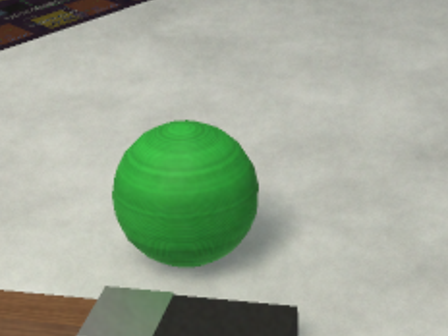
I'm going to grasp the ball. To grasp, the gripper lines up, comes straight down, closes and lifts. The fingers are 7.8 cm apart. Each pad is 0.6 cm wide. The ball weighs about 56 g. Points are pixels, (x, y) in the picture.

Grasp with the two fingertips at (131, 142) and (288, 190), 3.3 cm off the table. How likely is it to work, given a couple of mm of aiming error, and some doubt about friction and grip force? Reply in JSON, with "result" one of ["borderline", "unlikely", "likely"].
{"result": "borderline"}
